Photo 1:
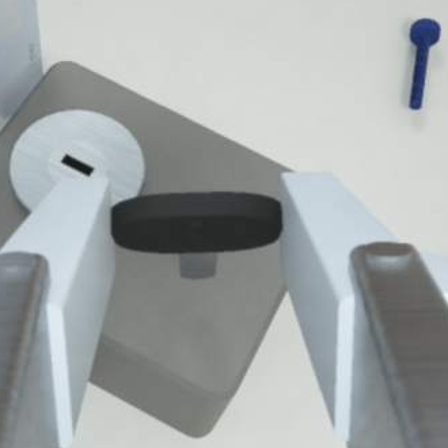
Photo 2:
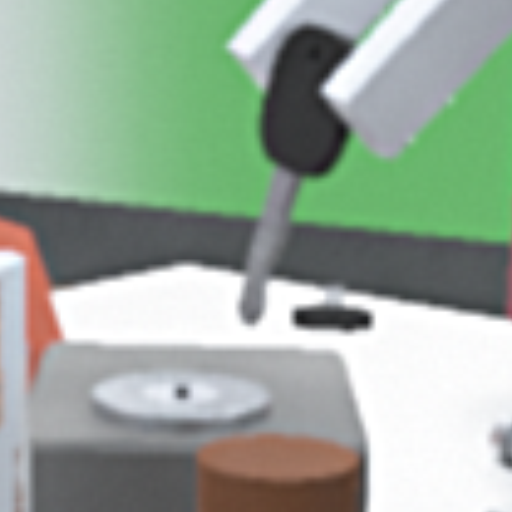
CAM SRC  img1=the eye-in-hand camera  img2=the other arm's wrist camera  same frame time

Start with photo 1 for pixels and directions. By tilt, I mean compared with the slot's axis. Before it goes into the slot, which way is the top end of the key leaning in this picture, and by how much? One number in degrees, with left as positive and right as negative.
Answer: 6°
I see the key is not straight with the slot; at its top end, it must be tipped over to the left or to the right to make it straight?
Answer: It must be tipped to the right.
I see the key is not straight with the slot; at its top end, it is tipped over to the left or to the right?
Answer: It is tipped to the left.
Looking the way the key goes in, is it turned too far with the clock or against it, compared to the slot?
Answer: Against it
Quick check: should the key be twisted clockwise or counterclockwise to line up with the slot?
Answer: clockwise
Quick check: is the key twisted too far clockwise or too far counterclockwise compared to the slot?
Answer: counterclockwise
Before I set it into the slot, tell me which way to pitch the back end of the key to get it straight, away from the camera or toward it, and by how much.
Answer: Away from the camera by 13°
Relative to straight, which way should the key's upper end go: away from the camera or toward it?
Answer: Its upper end should go away from the camera.
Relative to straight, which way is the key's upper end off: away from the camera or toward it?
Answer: Its upper end is off toward the camera.
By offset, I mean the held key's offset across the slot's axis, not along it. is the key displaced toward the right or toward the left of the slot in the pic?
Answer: toward the right
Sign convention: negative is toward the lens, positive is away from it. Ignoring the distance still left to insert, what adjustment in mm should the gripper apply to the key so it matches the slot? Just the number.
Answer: 25.3
